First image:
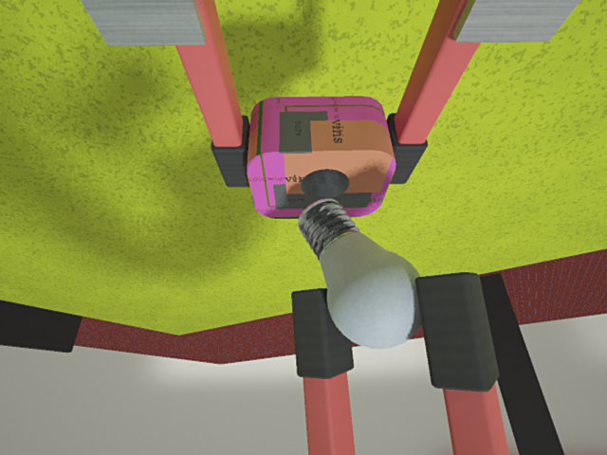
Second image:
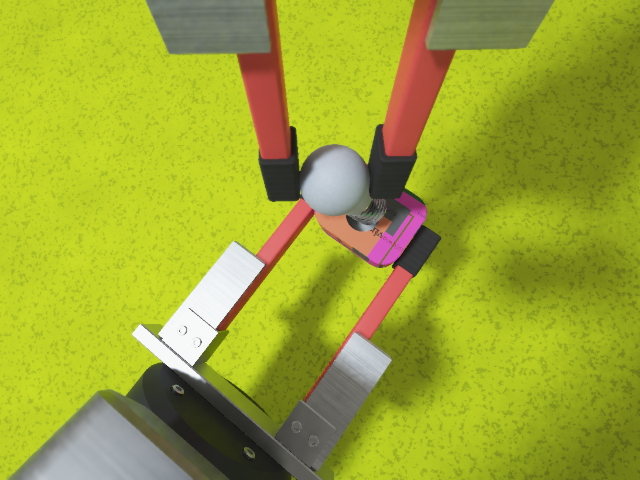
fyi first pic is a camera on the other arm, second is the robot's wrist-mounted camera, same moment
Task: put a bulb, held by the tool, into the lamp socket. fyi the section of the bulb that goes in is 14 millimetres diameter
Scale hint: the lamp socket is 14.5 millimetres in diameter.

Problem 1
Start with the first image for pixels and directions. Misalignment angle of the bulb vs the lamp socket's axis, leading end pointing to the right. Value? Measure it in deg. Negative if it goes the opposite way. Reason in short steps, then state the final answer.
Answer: Leading end at (318, 215)
30 mm back along its center line: (378, 301)
If it were straight, that would be at (324, 321)
The difference has a component of 54.7 px to the right
At about 4.24 px/mm, that's 54.7 / 4.24 = 12.9 mm
Its back end leans asin(12.9 / 30) = 25° that way, so its leading end points to the left
So: -25
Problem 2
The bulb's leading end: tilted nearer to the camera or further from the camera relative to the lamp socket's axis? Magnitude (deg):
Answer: Further, 7°
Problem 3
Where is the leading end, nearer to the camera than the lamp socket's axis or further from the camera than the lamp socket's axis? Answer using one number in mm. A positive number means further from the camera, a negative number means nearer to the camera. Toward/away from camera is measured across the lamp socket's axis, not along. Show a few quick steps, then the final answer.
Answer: The first image: leading end at (318, 215), lamp socket at (324, 184)
The second image: leading end at (370, 208), lamp socket at (363, 214)
Let g be the gap along the axis, d the offset away from the first image's camera, and s the offset to the right in the first image
s ≈ -2.5 mm
In the first image it looks 8.5 mm out along the axis: 0.8 g + 0.6 d + 0.01 s = 8.5
In the second image it looks 2.2 mm out along the axis: 0.22 g + 0.85 d + 0.47 s = 2.2
Solving: g = 9.5 mm, d = 1.5 mm
So: 1.5
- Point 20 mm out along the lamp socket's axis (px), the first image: (329, 245)
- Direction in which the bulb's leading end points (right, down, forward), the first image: [-0.44, -0.69, 0.57]
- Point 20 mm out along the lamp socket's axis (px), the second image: (363, 202)
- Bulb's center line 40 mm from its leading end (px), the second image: (315, 166)
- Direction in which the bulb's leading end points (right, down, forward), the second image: [0.53, 0.24, 0.81]
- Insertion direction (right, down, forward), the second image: [0.12, 0.14, 0.98]
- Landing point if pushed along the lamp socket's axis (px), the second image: (370, 214)
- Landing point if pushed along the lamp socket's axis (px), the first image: (316, 188)
